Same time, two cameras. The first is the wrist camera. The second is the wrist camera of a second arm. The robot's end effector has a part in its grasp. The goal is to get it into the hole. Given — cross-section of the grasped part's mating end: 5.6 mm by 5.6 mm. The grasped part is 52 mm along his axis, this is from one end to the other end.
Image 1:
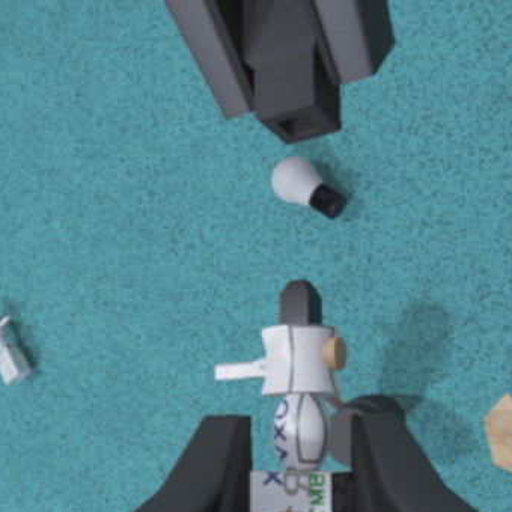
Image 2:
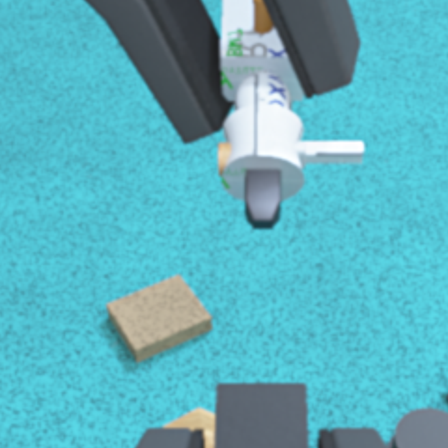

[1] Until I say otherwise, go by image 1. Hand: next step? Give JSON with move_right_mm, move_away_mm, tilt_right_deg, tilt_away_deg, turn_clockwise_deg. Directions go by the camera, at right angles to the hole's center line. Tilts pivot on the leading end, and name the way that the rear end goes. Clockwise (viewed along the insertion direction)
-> {"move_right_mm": 0.2, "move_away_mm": -0.1, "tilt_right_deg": 0, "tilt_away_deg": 0, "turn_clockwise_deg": 0}
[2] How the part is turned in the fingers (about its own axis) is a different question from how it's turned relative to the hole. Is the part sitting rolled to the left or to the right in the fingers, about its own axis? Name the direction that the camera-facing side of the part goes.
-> left
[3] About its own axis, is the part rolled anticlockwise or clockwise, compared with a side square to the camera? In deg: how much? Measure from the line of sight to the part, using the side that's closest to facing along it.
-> 27° anticlockwise
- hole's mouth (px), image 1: [299, 126]
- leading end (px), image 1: [300, 281]
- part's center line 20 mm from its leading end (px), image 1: [301, 401]
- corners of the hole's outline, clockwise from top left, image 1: [275, 122], [306, 113], [322, 129], [291, 137]
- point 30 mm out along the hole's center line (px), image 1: [301, 288]
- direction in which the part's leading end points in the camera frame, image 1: [0.00, -0.97, 0.23]
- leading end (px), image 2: [262, 224]
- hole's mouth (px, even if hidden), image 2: [261, 399]
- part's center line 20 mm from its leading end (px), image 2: [263, 126]
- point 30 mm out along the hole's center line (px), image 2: [261, 218]
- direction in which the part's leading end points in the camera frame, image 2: [0.00, 0.85, -0.52]
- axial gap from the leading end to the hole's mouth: 28.9 mm
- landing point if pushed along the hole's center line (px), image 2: [262, 399]
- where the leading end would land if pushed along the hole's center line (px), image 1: [298, 126]
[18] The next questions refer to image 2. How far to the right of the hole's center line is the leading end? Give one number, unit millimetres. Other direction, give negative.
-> 0.2
